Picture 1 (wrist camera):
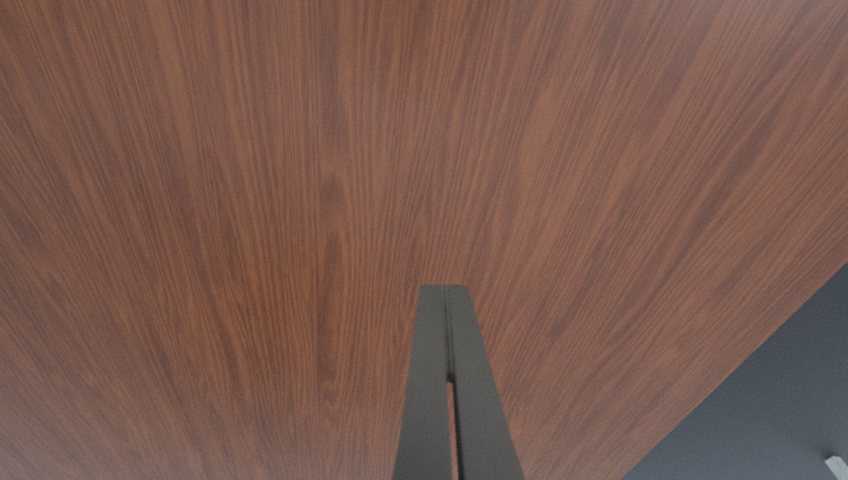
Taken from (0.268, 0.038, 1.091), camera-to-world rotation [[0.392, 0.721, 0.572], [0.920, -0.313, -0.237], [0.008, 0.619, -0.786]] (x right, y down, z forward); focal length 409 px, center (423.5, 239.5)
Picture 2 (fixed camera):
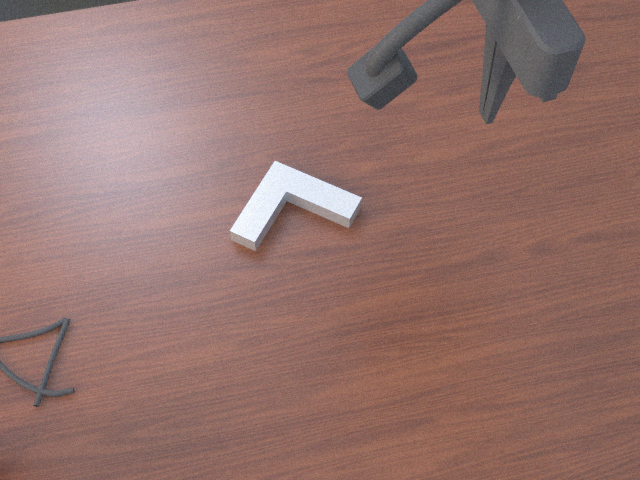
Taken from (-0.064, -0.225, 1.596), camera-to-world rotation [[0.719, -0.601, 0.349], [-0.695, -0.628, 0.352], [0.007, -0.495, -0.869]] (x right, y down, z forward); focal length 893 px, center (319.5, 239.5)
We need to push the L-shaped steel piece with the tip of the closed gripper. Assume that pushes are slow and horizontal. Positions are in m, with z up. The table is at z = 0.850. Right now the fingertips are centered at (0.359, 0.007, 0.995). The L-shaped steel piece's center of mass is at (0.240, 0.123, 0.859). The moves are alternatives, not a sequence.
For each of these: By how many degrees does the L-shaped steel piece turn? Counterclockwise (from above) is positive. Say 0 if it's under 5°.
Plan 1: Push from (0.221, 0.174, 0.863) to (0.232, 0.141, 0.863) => 0
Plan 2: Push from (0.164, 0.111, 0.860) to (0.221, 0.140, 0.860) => -23
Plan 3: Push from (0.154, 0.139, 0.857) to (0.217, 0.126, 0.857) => 0
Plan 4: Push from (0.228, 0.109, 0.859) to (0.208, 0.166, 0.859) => -28
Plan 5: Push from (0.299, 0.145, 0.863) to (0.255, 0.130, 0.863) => 0
